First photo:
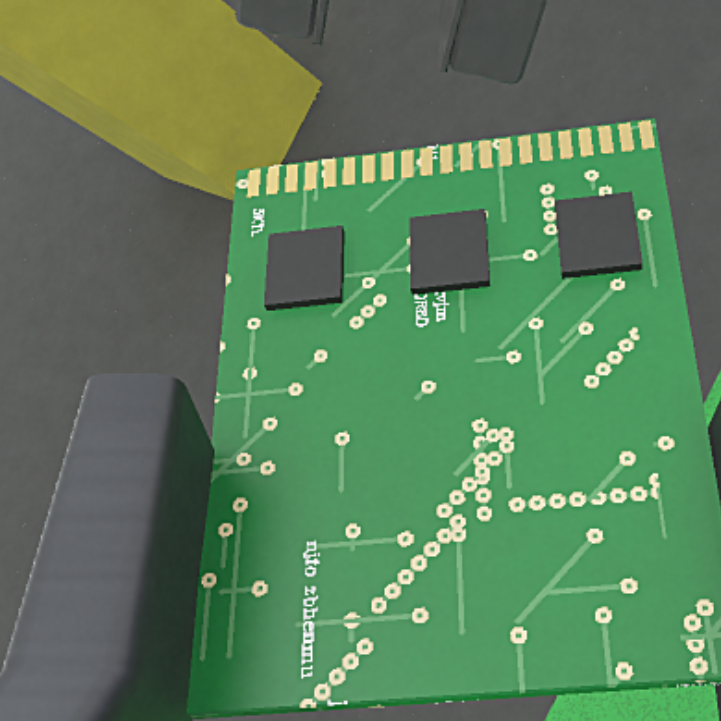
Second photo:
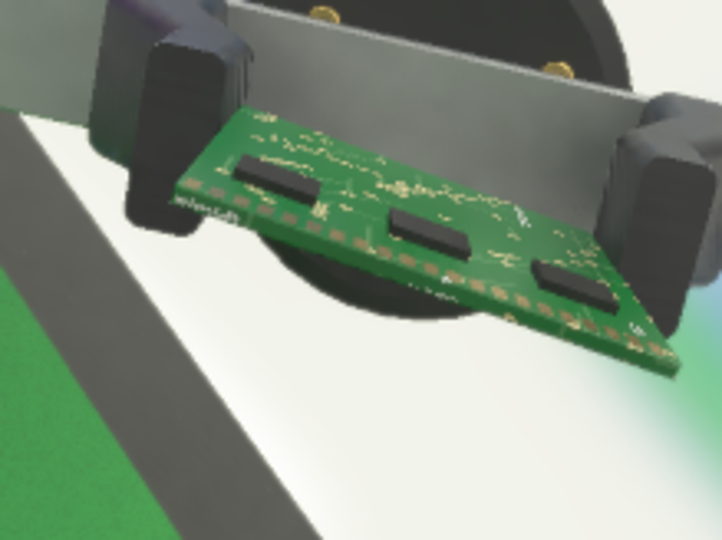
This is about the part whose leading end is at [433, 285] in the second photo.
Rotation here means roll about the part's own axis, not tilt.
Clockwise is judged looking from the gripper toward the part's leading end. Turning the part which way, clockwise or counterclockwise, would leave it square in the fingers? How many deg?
clockwise, 8°

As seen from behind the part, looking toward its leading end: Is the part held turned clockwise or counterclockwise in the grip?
counterclockwise

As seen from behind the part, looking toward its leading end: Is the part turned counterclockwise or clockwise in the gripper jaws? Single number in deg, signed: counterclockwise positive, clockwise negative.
8
